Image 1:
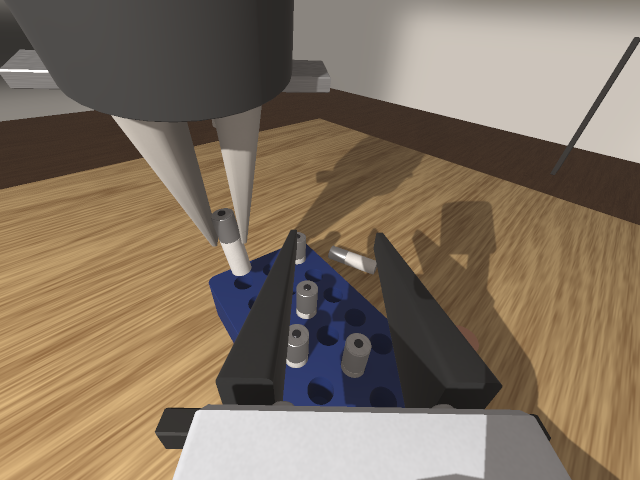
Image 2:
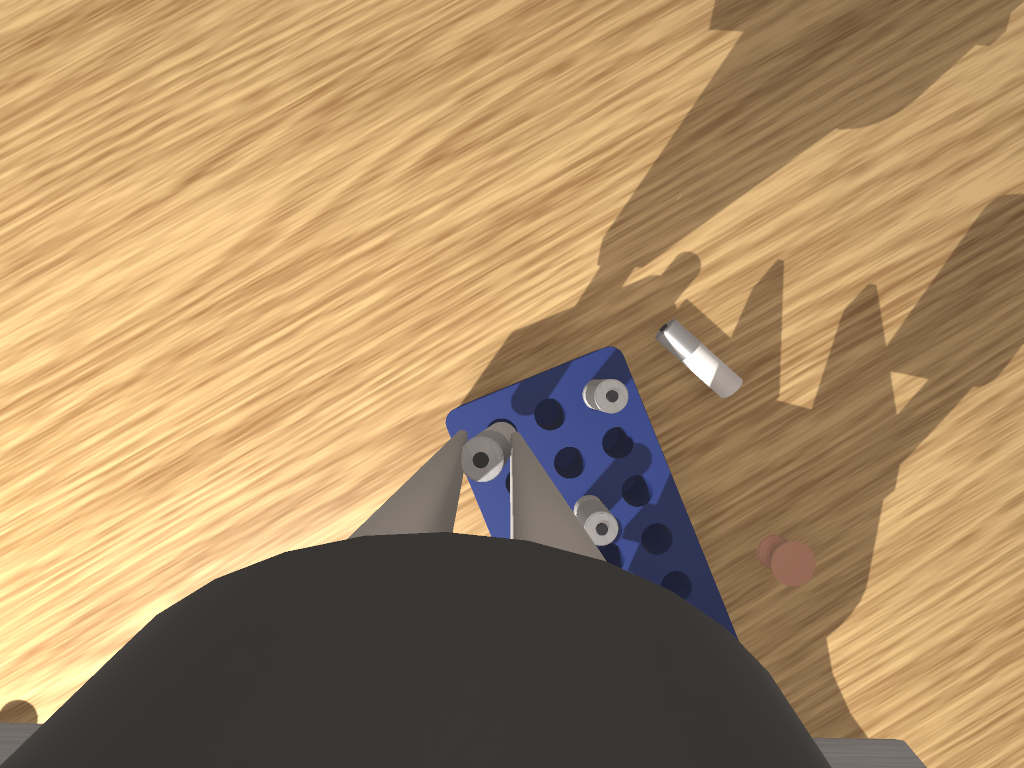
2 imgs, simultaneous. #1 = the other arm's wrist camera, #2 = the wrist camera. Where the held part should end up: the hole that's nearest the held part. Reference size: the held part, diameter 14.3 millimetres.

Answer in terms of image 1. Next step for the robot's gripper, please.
Swing the held part's back end 7° right, pivoting on its tip. Then guide it straight in.
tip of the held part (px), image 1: (241, 269)
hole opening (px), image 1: (244, 282)
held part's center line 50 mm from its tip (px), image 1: (221, 214)
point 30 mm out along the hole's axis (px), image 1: (239, 253)
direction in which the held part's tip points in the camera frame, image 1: [0.07, 0.76, 0.64]
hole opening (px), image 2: (501, 434)
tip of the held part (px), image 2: (501, 438)
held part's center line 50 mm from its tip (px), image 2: (481, 459)
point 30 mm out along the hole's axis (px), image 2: (501, 443)
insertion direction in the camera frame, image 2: [-0.02, 0.00, 1.00]
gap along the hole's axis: 13.9 mm
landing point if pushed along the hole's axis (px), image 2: (501, 434)
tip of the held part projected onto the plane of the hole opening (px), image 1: (244, 282)

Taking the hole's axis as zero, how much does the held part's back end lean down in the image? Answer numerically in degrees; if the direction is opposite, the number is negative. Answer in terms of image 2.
0
